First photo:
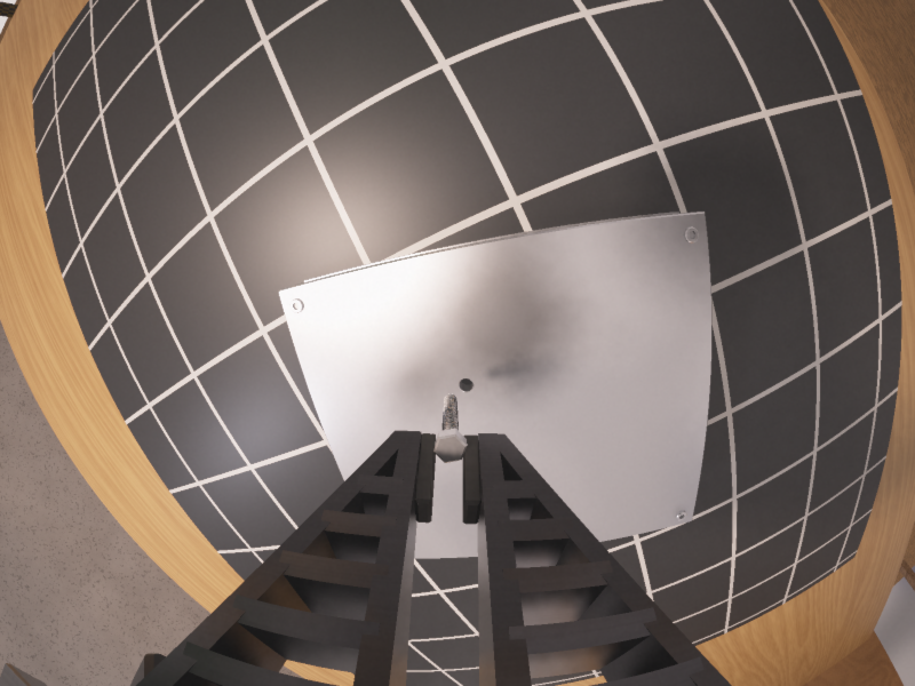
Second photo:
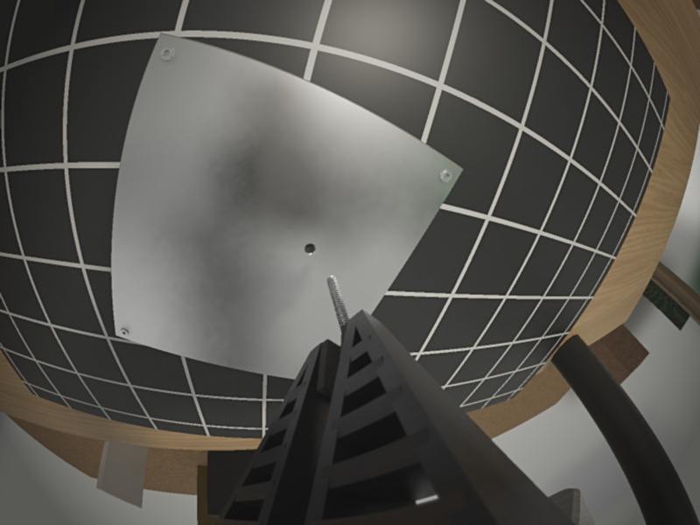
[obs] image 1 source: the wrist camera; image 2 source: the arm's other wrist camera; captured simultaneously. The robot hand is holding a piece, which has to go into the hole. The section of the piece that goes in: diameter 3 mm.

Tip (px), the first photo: (450, 399)
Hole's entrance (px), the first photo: (466, 385)
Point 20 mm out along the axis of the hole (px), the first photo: (457, 423)
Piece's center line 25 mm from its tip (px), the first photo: (450, 447)
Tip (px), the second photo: (331, 279)
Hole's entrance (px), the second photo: (310, 248)
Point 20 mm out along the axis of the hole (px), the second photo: (317, 285)
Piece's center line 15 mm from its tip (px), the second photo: (344, 322)
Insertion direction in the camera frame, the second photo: [-0.22, -0.53, 0.82]
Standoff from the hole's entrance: 16.5 mm
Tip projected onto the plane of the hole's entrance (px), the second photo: (323, 249)
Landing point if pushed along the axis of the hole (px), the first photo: (458, 371)
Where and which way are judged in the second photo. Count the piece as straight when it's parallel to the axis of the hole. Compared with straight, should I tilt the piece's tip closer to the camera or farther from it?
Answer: Farther from the camera.
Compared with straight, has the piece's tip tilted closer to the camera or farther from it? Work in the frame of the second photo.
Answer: Closer to the camera.
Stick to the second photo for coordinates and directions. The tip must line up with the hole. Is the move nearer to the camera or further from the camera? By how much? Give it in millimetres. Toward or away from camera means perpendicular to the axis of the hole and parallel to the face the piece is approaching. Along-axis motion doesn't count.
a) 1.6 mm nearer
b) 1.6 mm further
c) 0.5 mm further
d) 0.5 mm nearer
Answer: a
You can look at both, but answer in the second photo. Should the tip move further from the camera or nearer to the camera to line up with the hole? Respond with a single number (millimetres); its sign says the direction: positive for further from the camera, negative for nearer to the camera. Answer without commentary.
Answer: -1.6
